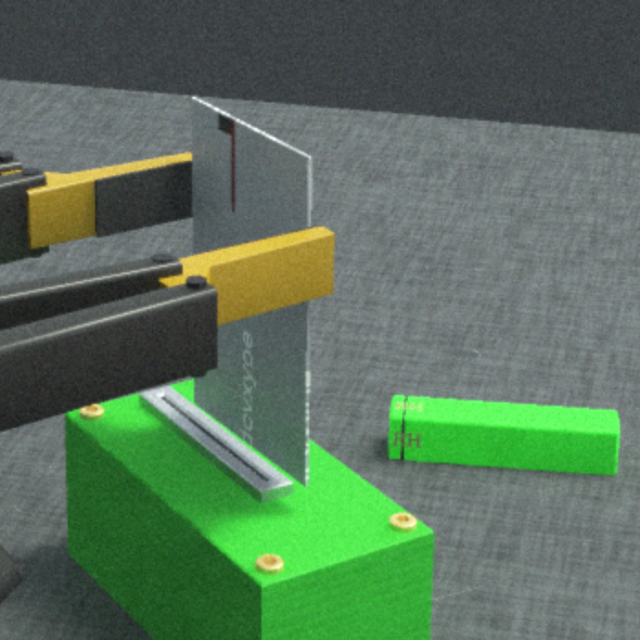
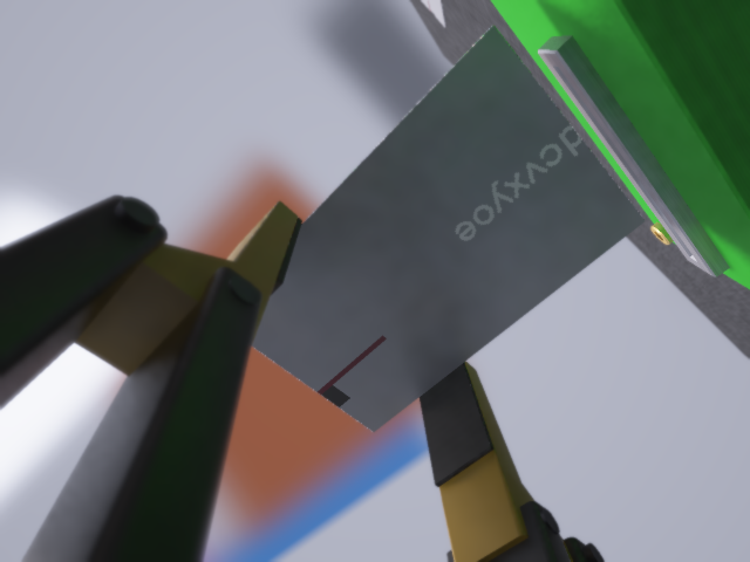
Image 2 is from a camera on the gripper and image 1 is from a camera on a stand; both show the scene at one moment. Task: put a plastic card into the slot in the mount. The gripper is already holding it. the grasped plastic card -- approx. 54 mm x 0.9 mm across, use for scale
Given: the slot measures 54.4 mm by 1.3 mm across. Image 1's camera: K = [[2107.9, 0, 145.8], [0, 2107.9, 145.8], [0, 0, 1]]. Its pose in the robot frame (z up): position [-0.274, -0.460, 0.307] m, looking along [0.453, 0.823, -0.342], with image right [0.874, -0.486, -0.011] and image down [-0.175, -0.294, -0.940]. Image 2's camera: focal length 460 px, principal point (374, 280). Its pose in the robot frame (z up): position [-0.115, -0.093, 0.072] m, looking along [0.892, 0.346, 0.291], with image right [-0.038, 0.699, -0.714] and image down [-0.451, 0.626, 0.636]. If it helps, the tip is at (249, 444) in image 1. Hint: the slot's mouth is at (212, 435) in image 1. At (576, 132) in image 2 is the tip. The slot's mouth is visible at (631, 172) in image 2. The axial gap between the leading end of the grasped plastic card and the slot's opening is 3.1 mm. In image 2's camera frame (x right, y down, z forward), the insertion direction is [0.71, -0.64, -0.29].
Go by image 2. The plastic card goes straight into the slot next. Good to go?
No. Shift the plastic card 0.014 m down in the image and 0.004 m farther from the camera. Then slide it straight in.
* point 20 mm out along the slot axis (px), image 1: (212, 366)
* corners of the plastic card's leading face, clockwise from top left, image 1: (196, 406), (199, 405), (305, 484), (302, 485)
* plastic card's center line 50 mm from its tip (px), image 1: (249, 263)
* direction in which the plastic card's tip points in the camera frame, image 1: [0.02, 0.95, 0.33]
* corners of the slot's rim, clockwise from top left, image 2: (559, 73), (561, 73), (692, 256), (688, 253)
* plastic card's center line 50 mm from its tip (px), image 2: (399, 290)
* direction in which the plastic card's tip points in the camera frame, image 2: [0.70, -0.65, -0.30]
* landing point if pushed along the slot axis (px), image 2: (589, 120)
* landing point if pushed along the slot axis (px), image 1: (248, 455)
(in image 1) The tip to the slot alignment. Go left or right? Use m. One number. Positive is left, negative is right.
0.009
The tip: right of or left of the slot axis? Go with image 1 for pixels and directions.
right
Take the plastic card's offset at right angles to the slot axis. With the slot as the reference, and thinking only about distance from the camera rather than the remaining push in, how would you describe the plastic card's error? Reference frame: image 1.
Closer to the camera than the target
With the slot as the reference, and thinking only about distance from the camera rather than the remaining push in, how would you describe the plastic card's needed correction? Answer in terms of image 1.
Further from the camera
